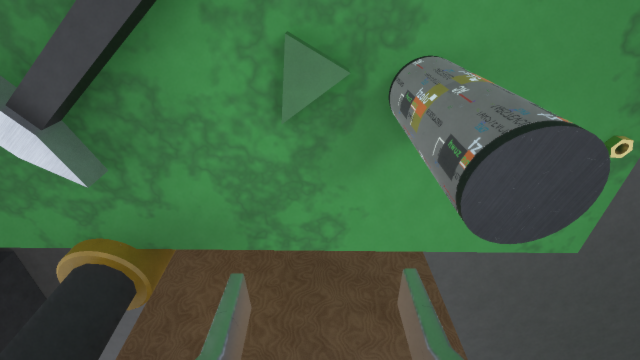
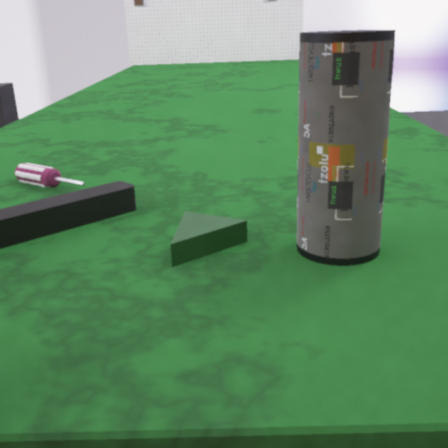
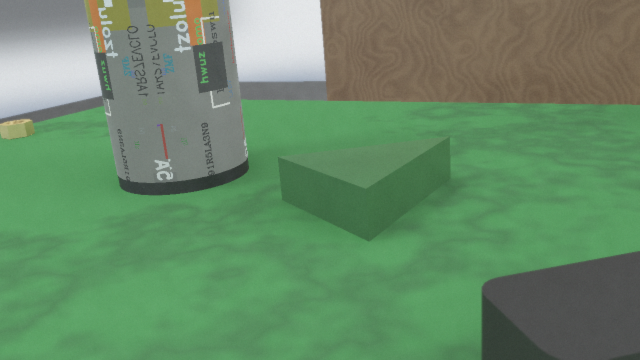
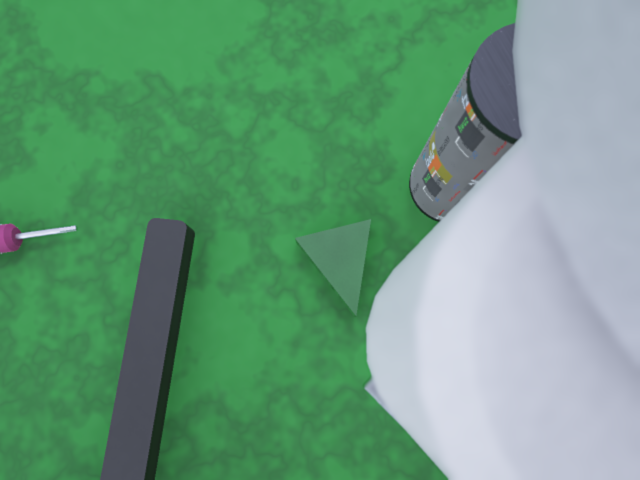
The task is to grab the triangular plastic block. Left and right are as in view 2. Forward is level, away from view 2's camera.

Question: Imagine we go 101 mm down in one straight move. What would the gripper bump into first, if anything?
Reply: Nothing
